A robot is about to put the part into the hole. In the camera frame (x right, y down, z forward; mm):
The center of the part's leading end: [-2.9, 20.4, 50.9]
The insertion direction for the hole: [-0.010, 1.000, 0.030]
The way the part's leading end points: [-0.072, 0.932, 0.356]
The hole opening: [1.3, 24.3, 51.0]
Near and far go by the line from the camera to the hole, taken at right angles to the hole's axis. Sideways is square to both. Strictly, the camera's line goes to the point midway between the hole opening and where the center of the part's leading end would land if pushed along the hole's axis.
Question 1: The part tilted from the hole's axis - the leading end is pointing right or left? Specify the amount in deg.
3 degrees left
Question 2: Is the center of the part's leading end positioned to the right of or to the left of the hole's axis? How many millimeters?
4.3 mm left
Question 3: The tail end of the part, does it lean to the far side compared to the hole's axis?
No
